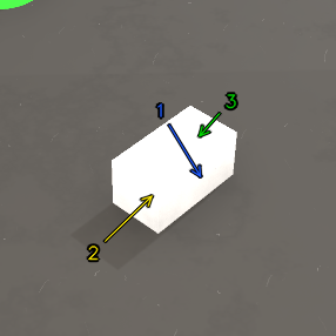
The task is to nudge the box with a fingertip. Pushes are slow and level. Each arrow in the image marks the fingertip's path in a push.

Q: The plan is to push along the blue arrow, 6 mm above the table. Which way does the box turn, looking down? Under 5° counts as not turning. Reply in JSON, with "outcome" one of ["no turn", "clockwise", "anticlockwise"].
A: {"outcome": "clockwise"}
